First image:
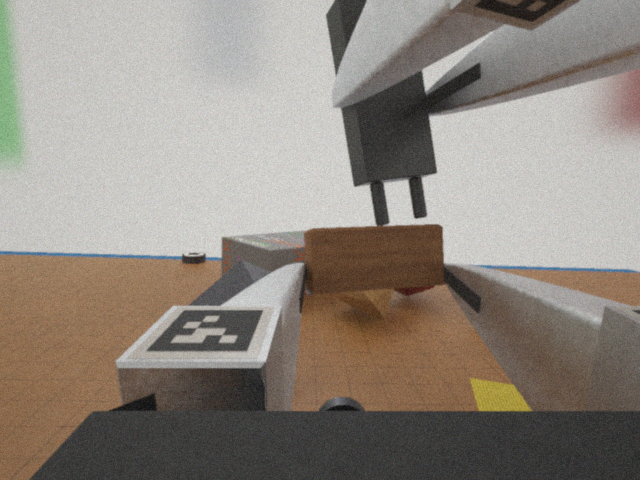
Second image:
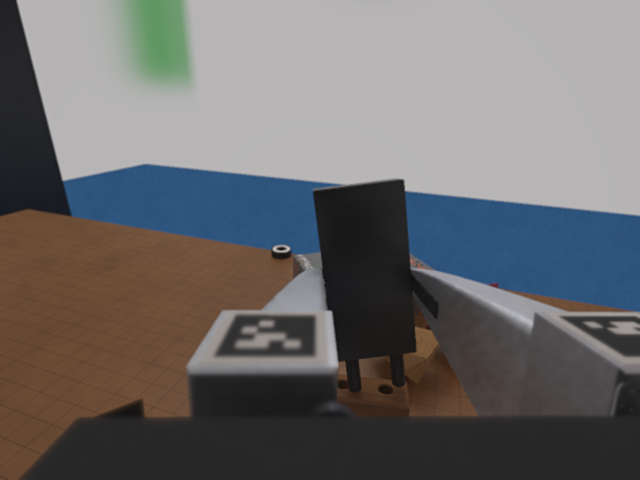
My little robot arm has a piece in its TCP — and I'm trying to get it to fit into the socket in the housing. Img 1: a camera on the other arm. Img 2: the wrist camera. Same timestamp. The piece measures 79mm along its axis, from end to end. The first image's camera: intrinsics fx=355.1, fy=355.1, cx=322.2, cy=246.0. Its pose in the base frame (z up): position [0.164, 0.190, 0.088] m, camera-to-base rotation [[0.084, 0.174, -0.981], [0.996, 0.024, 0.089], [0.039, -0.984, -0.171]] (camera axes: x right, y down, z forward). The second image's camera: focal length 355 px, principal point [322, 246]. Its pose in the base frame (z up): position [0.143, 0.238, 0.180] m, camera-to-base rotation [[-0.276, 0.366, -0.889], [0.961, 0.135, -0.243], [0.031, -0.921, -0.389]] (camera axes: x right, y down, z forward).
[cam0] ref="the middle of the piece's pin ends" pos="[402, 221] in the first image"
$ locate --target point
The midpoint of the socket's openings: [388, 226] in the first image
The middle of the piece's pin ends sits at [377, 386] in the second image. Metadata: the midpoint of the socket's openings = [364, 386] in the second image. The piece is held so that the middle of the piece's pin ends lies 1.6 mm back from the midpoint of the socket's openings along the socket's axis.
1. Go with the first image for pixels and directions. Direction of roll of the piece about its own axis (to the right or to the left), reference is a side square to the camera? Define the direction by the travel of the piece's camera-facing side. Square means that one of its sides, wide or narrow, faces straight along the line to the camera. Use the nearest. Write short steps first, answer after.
Across its leading end, its midline runs from [377, 226] to [426, 217]
Square to the camera, that would run from [373, 226] to [432, 216]
So it's rolled about 35° to the right
So: Right
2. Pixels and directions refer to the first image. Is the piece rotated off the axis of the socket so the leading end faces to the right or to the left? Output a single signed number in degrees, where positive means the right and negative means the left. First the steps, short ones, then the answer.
Leading end at [402, 221]
30 mm back along its center line: [389, 141]
If it were straight, that would be at [399, 141]
The difference has a component of 9.3 px to the left
At about 2.73 px/mm, that's 9.3 / 2.73 = 3.4 mm
Its tail end leans asin(3.4 / 30) = 7° that way, so its leading end points to the right
So: +7
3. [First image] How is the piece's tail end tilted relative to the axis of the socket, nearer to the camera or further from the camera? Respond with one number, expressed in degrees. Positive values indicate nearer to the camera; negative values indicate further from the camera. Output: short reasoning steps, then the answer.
Leading end at [402, 221]
30 mm back along its center line: [389, 141]
If it were straight, that would be at [399, 141]
The difference has a component of 1.6 px nearer to the camera
At about 0.72 px/mm, that's 1.6 / 0.72 = 2.2 mm
Its tail end leans asin(2.2 / 30) = 4° that way, so its leading end points further from the camera
So: +4
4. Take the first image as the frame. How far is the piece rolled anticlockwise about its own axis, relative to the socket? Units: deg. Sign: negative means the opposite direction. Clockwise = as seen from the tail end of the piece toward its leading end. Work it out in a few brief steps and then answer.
Across its leading end, its midline runs from [377, 226] to [426, 217]
Matched to the socket, that would run from [374, 226] to [429, 216]
So it's rolled about 11° anticlockwise
So: +11
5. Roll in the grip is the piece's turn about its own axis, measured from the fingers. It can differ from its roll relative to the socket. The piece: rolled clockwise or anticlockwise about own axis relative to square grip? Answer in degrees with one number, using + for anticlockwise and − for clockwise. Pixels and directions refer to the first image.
0
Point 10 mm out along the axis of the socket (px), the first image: [386, 200]
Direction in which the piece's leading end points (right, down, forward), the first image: [0.17, 0.98, 0.06]
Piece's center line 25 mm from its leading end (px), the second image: [371, 328]
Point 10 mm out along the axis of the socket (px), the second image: [365, 363]
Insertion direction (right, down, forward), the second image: [-0.01, 0.98, 0.22]
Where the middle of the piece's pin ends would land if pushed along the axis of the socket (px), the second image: [376, 390]
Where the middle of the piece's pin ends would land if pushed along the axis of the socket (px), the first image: [402, 225]
